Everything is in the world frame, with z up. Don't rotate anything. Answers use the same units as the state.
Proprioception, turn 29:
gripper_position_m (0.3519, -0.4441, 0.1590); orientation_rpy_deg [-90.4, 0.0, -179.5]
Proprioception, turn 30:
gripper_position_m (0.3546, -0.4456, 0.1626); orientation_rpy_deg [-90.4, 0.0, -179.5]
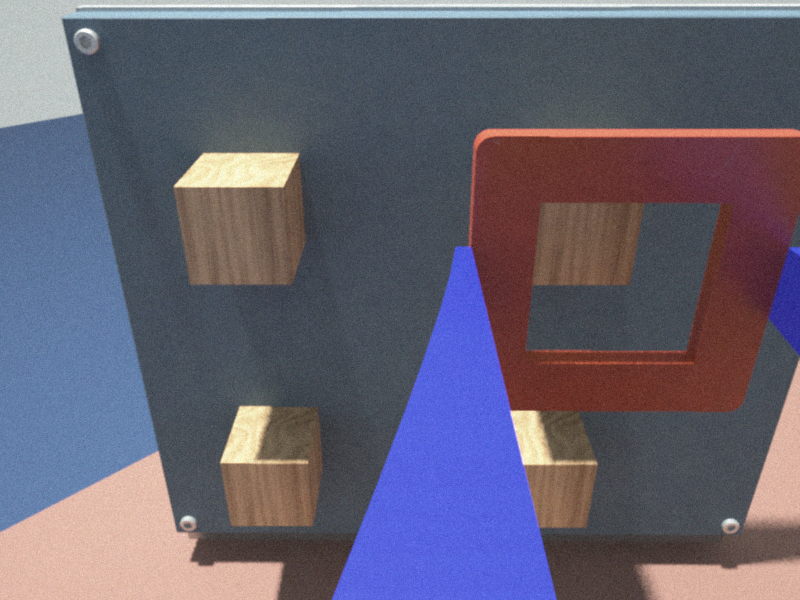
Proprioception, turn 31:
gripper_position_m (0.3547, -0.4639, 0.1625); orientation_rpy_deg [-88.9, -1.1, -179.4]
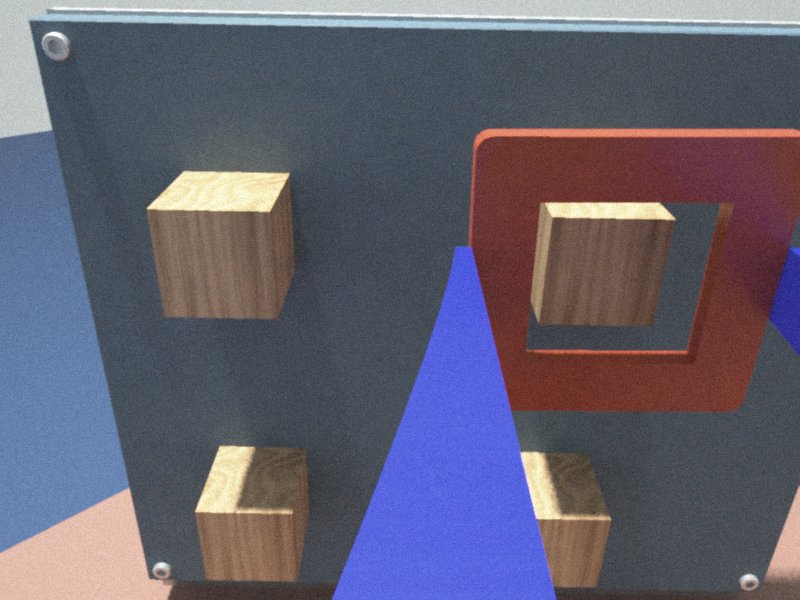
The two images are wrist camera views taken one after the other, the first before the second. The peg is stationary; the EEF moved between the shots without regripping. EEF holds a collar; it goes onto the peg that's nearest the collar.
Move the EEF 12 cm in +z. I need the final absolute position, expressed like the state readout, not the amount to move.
(0.3547, -0.4639, 0.2825)
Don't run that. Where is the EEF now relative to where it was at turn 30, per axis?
(0.0001, -0.0183, -0.0001)
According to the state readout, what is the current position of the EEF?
(0.3547, -0.4639, 0.1625)
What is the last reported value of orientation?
[-88.9, -1.1, -179.4]
